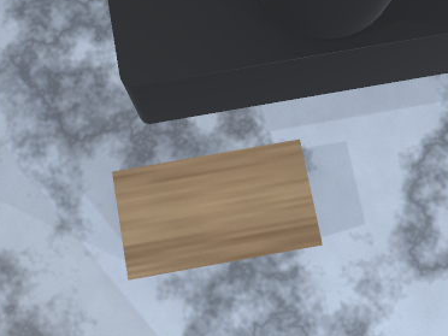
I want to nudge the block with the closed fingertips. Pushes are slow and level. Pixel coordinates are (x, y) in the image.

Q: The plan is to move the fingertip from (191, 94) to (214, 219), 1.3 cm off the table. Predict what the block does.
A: It slides along with almost no turn.
